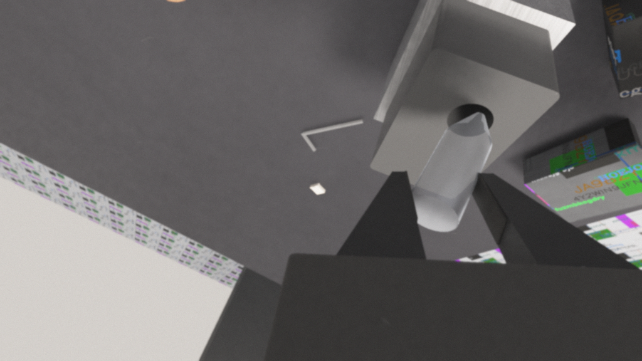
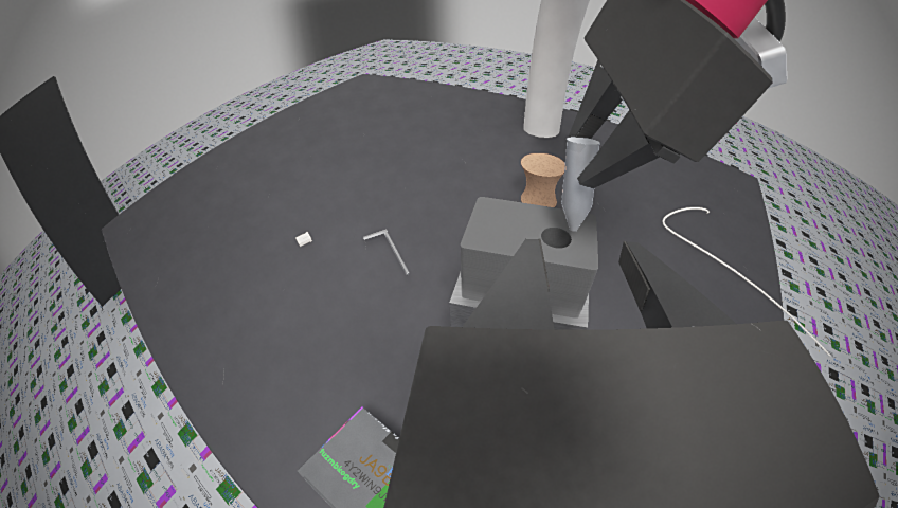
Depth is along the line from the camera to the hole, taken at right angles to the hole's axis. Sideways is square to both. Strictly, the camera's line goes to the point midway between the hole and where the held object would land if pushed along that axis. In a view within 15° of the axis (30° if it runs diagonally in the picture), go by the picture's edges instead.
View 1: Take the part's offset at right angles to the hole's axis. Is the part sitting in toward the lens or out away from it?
in
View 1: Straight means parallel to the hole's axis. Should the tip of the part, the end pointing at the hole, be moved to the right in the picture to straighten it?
No
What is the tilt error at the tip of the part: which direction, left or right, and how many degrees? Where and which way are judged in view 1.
Right, 14°
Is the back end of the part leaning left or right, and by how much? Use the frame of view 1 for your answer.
Left, 14°
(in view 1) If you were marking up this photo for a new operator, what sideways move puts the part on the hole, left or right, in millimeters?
Left, 4.2 mm
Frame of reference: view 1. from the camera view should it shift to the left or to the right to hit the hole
to the left
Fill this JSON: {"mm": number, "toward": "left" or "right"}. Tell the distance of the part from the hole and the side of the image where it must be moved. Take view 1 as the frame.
{"mm": 4.2, "toward": "left"}
